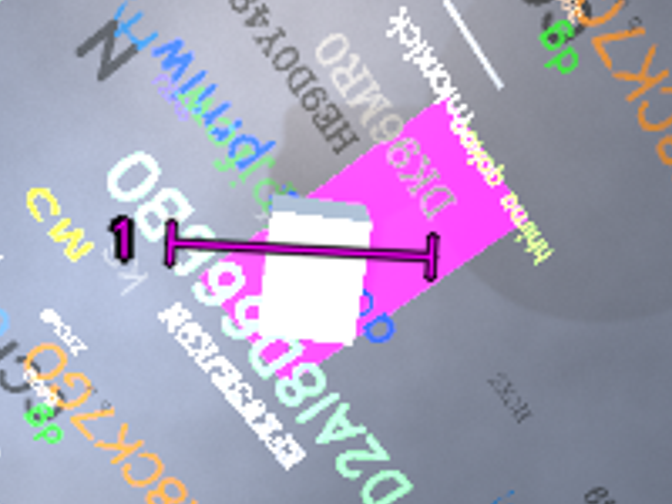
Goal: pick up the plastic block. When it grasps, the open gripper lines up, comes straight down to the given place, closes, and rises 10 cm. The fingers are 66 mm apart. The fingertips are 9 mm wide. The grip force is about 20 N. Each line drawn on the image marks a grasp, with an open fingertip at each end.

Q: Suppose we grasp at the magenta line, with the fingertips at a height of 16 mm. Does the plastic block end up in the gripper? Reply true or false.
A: true
